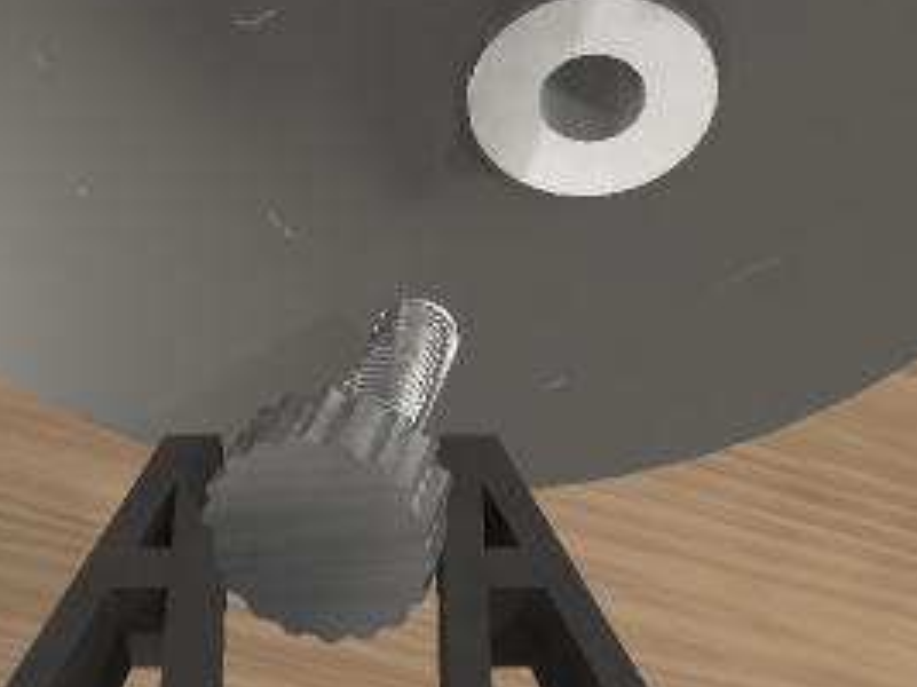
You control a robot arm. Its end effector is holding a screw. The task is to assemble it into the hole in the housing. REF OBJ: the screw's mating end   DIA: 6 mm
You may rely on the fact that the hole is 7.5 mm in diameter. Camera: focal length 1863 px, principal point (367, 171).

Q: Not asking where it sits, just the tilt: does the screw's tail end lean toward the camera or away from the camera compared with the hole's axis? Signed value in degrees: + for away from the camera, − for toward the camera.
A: -16
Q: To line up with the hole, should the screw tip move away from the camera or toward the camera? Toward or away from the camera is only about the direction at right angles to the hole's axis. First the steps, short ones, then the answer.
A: Tip at (419, 333), hole at (592, 98)
Gap along the axis ≈ 7.0 mm
Pushed straight in, it lands at (417, 268)
Its miss has a component of 153.4 px away from the camera
Scale that way ≈ 10.85 px/mm
Offset = 153.4 / 10.85 = 14.1 mm
Final answer: toward
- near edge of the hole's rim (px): (590, 54)
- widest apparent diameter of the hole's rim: 109 px
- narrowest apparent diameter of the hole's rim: 86 px
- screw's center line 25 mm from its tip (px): (323, 527)
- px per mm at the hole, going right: 14.5
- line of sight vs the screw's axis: 31 degrees
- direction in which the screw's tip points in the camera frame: [0.26, -0.39, 0.89]
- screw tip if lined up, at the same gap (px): (602, 160)
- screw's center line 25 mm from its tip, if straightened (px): (428, 613)
